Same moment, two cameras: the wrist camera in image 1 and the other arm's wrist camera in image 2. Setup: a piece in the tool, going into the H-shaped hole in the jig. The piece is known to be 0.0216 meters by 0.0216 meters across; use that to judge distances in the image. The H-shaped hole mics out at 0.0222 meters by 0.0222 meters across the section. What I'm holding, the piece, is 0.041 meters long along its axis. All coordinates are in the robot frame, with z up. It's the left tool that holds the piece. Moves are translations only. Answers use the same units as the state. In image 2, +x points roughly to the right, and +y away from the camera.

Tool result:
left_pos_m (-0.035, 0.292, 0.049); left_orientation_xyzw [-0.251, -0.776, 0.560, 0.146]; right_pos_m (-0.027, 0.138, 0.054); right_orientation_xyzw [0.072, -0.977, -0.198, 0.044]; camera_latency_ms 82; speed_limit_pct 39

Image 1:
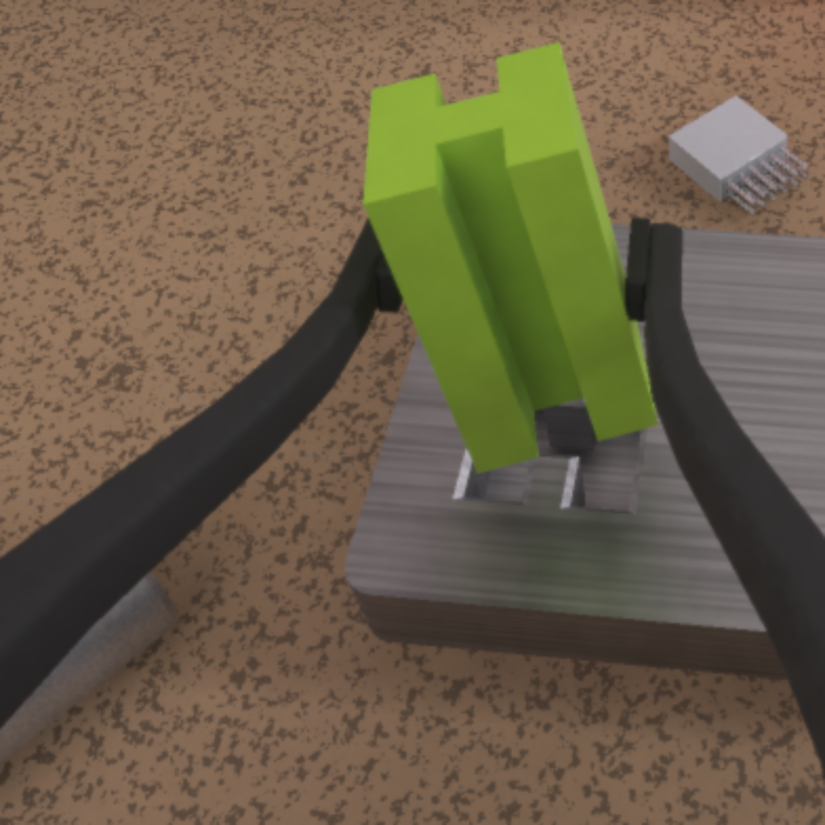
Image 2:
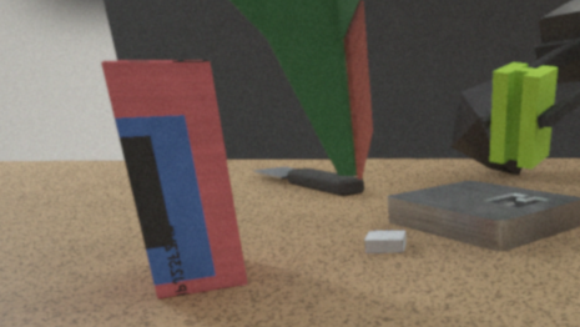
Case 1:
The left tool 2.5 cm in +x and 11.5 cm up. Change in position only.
(0.025, 0.000, 0.115)
